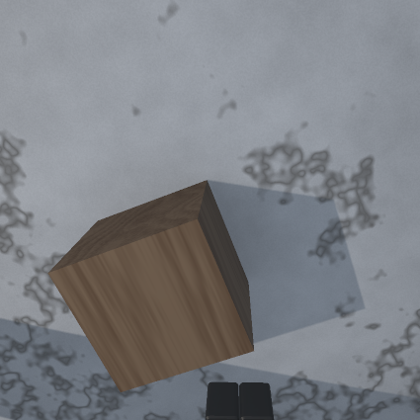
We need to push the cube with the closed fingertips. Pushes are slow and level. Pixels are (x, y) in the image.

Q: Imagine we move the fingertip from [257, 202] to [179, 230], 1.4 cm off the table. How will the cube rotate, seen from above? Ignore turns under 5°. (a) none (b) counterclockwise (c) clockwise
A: b
